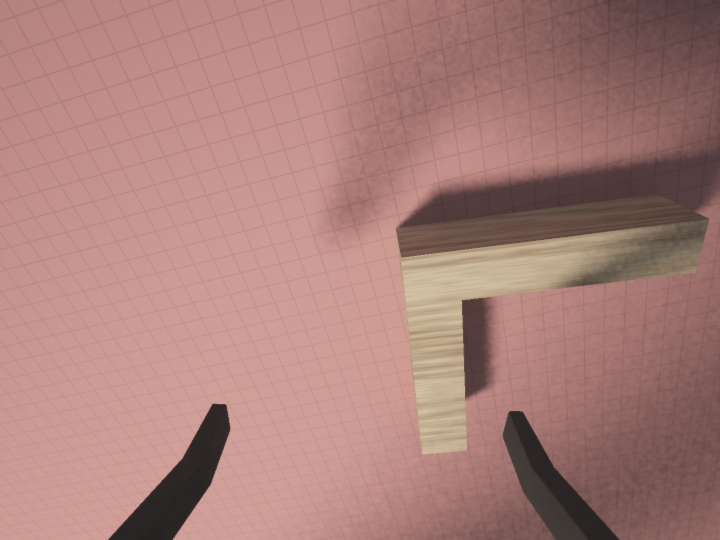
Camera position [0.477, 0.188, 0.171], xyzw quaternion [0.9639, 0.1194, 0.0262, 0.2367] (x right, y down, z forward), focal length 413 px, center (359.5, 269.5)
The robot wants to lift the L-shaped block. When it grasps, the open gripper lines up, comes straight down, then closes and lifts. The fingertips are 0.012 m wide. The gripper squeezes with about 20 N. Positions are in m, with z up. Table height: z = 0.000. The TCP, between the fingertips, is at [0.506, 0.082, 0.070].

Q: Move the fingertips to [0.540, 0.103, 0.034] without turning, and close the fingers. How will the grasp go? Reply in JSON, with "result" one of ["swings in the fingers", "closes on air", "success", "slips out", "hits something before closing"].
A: {"result": "closes on air"}

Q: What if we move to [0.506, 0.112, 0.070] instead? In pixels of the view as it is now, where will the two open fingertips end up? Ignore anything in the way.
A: [238, 348] and [544, 356]

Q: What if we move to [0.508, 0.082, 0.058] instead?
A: [243, 392] and [500, 398]

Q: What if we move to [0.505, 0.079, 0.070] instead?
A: [224, 422] and [498, 429]

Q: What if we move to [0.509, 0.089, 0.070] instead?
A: [240, 403] and [522, 410]
